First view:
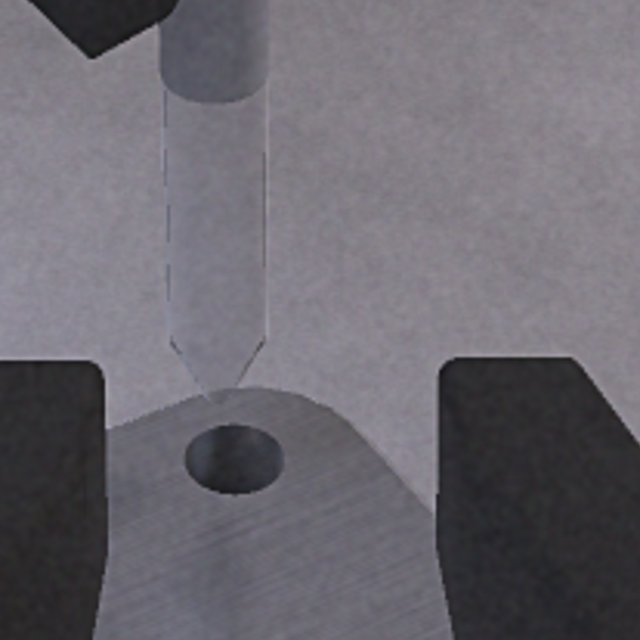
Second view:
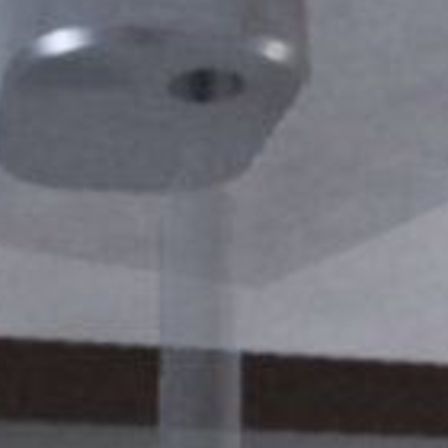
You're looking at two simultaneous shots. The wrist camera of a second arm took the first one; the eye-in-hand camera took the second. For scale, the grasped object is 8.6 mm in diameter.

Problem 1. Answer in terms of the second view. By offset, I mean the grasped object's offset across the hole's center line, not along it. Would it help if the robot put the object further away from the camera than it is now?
Yes
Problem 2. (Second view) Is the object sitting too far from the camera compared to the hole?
No
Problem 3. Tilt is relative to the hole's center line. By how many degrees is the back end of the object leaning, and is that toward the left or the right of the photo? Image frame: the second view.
3°, toward the left.
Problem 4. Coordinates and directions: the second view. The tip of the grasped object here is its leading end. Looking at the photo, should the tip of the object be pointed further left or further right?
It should be pointed further left.
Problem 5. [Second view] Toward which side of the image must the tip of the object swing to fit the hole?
Left
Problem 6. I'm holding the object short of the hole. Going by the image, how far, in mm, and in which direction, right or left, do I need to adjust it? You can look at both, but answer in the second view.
1.2 mm, right
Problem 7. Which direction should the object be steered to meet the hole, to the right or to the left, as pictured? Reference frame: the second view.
It should be steered to the right.
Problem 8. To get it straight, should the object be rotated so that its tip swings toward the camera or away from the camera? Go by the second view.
Away from the camera
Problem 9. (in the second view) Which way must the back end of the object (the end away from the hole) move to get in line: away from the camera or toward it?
Toward it
